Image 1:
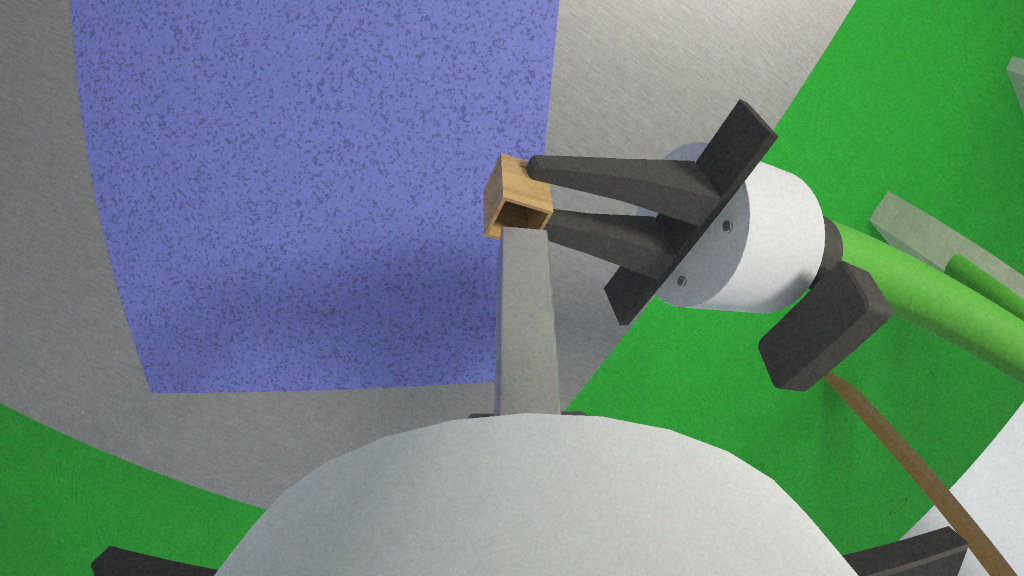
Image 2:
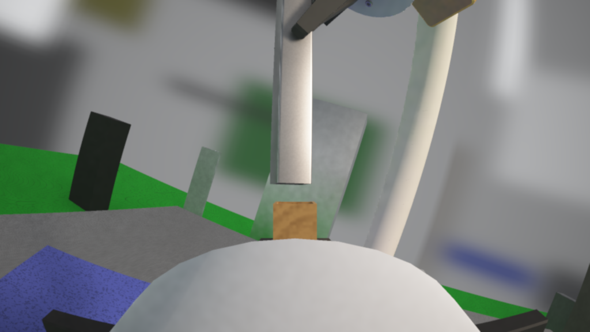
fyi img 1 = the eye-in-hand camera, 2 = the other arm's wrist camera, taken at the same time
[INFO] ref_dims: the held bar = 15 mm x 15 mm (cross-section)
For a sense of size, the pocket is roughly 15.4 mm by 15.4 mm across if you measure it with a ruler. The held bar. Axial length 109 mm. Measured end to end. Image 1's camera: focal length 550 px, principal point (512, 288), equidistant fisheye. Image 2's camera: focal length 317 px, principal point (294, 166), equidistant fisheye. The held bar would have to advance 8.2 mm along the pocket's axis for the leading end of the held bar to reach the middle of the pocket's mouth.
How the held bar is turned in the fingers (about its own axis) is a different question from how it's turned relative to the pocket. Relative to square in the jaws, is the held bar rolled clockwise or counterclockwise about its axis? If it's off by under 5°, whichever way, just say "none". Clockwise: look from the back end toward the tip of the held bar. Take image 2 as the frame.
clockwise
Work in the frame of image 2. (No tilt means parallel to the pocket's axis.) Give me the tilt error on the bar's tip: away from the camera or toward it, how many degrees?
Toward the camera, 3°
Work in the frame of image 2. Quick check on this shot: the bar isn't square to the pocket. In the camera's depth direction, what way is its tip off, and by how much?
Toward the camera, 3°
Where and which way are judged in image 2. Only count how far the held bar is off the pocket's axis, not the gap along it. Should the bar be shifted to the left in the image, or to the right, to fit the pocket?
It should be shifted to the right.
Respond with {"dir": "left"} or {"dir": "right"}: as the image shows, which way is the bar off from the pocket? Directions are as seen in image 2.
{"dir": "left"}
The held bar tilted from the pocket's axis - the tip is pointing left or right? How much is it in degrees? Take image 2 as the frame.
1° left
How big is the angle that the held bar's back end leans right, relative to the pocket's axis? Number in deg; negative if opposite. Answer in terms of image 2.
1
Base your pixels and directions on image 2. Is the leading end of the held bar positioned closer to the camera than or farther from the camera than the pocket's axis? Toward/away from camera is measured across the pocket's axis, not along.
closer
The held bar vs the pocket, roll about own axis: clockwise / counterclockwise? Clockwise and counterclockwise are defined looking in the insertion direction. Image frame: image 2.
counterclockwise
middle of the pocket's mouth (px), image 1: (518, 223)
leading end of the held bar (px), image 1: (522, 246)
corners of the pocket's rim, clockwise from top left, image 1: (505, 200), (548, 213), (529, 245), (488, 234)
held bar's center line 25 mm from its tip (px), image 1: (523, 301)
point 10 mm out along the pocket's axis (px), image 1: (519, 243)
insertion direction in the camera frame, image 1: [-0.04, -0.73, 0.69]
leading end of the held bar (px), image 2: (290, 183)
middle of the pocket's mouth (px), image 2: (295, 202)
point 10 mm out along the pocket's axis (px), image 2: (295, 179)
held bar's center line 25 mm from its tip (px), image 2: (291, 126)
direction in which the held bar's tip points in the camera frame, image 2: [-0.02, 0.99, -0.10]
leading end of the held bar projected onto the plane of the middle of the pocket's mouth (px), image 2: (290, 203)
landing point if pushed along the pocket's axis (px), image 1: (520, 229)
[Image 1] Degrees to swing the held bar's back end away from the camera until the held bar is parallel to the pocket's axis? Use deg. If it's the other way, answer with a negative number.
2
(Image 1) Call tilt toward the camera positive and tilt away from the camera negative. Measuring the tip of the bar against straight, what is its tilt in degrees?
-2°
